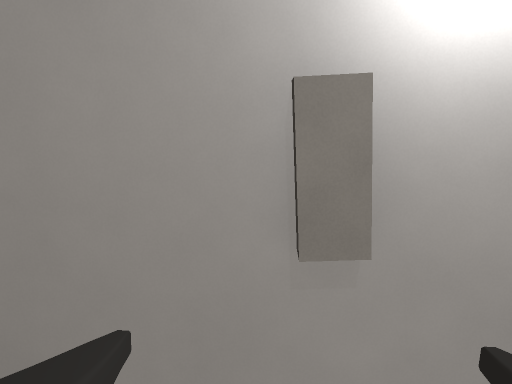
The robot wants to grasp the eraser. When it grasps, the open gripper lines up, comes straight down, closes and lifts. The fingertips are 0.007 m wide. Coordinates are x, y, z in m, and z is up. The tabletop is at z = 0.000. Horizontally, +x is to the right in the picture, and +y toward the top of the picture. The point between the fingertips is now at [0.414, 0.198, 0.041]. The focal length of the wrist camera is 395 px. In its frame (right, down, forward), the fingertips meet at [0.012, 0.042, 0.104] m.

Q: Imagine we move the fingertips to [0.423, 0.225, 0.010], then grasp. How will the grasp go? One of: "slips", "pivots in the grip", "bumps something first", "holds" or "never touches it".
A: holds

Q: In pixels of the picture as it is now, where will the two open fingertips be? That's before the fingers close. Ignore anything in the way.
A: [187, 214] and [470, 224]

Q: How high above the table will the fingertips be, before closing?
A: 0.010 m
